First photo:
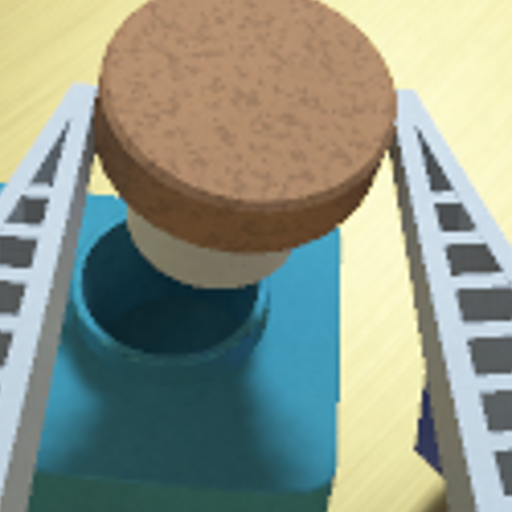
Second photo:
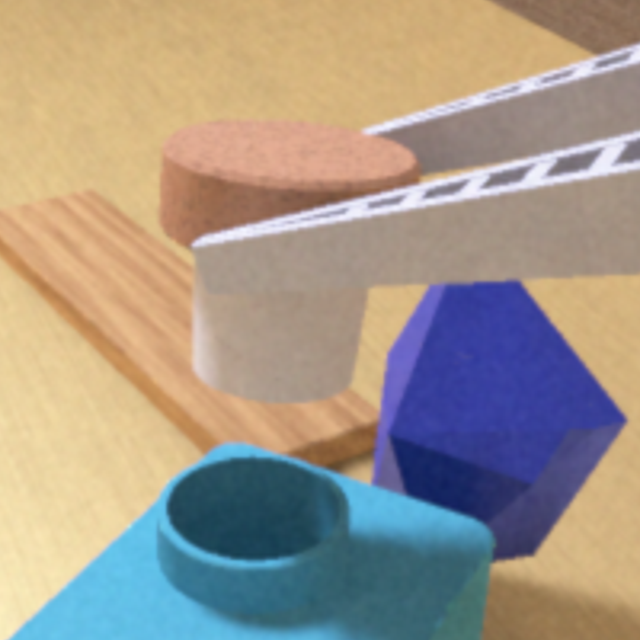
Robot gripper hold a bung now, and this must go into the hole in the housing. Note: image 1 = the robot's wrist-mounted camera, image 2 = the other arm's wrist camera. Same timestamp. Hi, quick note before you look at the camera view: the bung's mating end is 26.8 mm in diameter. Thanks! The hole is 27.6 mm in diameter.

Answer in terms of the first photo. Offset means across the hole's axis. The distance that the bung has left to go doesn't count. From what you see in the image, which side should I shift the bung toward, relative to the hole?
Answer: The left

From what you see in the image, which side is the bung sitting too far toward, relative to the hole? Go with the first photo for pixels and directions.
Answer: The right

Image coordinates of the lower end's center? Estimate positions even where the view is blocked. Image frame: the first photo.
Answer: (213, 217)

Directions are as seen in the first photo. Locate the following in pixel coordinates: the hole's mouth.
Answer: (170, 281)

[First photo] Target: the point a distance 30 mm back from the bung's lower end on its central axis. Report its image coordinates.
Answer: (245, 105)

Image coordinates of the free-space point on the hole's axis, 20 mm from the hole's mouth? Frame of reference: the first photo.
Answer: (165, 222)

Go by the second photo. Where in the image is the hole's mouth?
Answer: (253, 506)

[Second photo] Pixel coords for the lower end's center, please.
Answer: (273, 369)

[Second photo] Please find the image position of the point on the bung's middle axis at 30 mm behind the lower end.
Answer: (289, 181)

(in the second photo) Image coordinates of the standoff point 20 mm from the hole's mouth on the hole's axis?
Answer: (255, 399)

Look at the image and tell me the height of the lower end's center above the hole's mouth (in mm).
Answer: 21.5 mm

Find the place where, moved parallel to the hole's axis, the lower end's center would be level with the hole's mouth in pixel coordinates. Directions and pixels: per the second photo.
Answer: (270, 483)

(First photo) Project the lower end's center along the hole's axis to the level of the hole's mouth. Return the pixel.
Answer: (214, 280)
